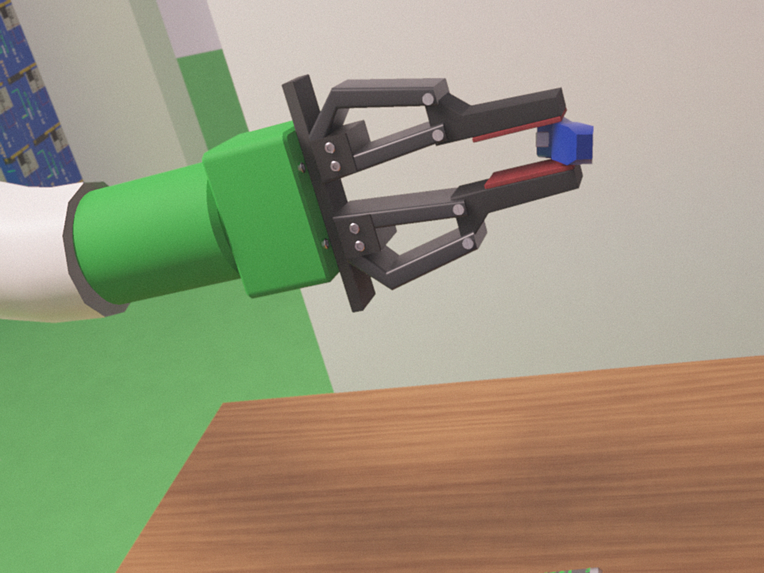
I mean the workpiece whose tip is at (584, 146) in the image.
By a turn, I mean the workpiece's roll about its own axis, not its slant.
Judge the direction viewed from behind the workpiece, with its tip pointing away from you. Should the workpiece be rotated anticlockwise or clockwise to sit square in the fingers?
clockwise

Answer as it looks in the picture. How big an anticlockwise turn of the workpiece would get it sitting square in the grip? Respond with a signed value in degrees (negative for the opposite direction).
+15.5

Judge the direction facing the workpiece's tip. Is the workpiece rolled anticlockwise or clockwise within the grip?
clockwise
